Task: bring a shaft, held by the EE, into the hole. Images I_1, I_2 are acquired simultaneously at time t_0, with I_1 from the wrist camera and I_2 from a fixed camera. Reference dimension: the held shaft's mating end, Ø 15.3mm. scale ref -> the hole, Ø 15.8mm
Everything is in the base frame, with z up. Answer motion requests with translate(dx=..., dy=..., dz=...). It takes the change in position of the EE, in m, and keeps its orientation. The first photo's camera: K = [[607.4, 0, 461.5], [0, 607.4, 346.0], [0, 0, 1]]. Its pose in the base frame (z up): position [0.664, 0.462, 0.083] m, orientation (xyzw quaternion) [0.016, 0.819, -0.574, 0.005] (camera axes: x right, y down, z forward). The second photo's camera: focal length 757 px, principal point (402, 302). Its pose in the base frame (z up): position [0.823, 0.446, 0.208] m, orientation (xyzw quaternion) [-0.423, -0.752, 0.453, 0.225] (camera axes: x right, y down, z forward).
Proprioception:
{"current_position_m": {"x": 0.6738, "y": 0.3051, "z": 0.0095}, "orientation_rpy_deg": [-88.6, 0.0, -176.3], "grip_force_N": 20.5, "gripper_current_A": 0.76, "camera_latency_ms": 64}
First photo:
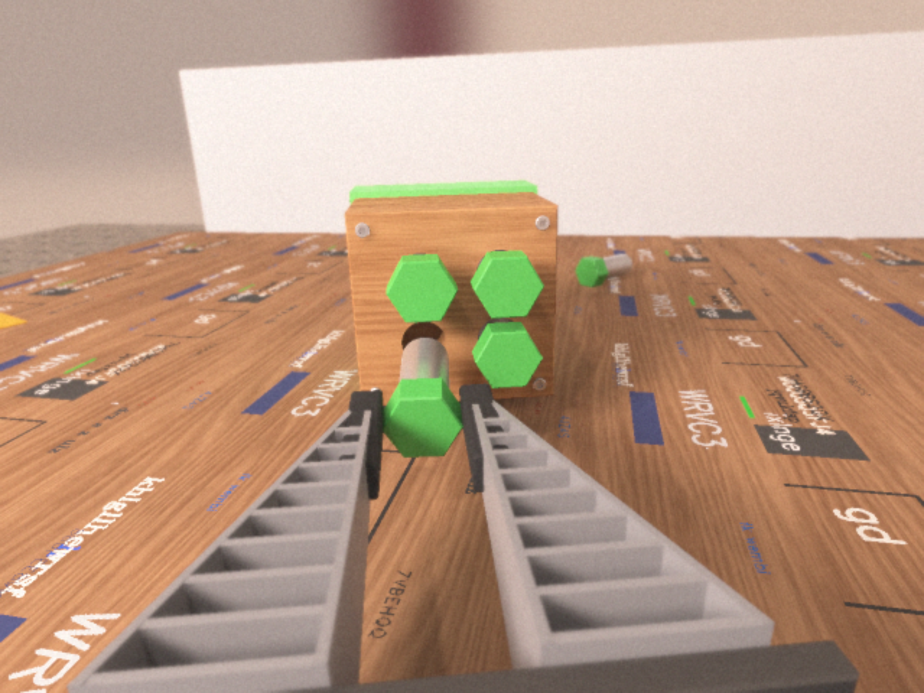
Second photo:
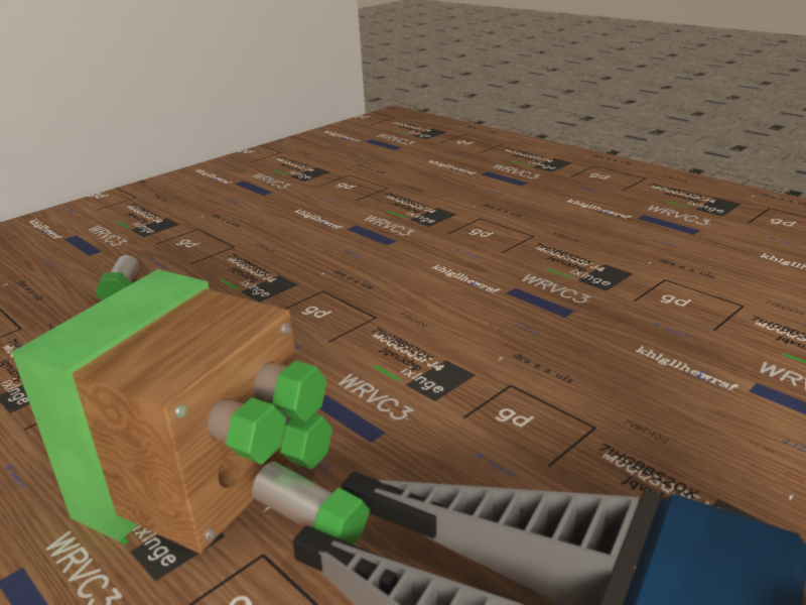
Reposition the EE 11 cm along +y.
translate(dx=0.0000, dy=0.1100, dz=0.0000)

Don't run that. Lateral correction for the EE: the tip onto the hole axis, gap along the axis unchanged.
translate(dx=0.0000, dy=0.0000, dz=-0.0002)
